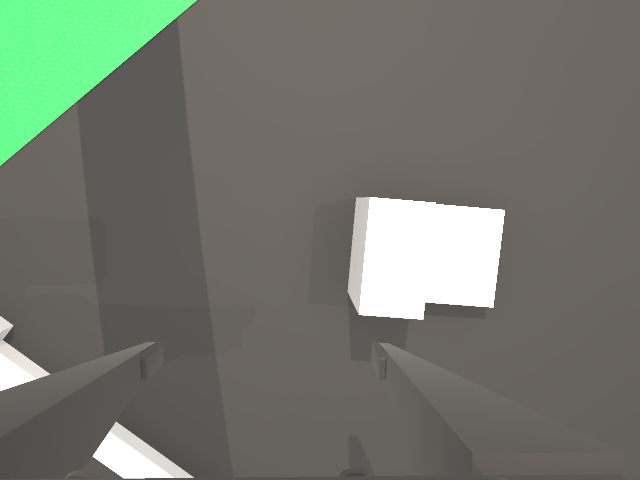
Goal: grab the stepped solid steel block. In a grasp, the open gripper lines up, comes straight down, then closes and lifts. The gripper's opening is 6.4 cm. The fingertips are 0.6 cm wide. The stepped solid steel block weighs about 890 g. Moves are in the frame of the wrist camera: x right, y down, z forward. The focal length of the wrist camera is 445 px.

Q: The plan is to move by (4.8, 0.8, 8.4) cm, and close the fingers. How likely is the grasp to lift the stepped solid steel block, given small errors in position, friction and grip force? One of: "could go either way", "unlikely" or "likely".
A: unlikely

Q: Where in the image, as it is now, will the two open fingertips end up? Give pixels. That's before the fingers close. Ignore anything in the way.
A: (320, 325) and (448, 326)

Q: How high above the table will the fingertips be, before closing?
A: 3.2 cm

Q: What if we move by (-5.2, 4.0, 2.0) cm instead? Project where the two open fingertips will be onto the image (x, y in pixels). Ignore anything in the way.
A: (36, 449) and (219, 448)
